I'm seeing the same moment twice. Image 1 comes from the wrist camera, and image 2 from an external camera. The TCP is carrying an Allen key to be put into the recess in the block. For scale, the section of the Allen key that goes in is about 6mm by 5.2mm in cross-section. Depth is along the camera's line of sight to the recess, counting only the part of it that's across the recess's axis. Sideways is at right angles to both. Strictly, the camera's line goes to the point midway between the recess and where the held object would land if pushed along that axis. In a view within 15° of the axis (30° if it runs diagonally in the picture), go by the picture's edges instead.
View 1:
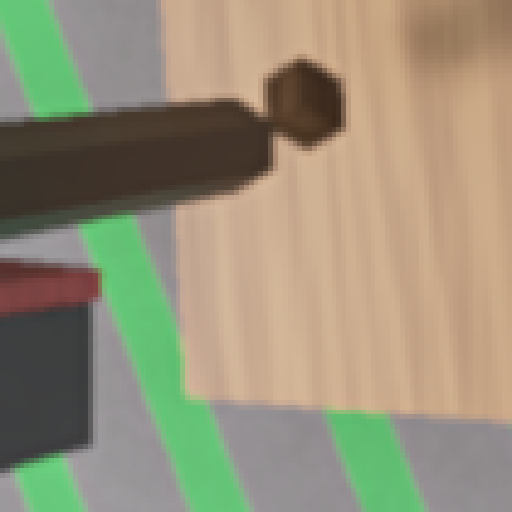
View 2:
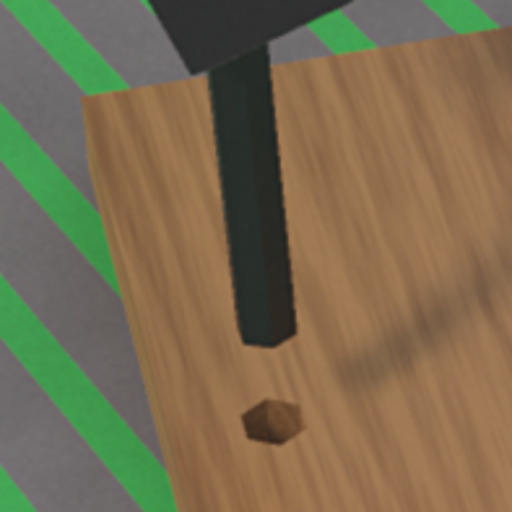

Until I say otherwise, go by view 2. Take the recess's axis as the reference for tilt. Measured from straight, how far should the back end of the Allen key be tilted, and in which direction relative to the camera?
9°, toward the camera
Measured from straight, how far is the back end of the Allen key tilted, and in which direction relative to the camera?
9°, away from the camera
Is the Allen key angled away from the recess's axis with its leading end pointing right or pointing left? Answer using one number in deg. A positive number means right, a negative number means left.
+2
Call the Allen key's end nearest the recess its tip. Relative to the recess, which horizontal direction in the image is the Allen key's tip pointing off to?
Right
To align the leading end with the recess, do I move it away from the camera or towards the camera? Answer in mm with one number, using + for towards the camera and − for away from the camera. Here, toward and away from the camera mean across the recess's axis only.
-0.2
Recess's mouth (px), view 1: (304,104)
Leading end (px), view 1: (237,144)
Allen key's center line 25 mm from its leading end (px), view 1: (46,174)
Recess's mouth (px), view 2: (273,421)
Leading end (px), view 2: (267,333)
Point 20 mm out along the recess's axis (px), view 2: (263,263)
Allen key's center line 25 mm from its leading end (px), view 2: (241,94)
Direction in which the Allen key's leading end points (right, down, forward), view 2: [0.08, 0.74, 0.67]
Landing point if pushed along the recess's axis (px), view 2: (273,423)
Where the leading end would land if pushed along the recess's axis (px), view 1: (303,107)
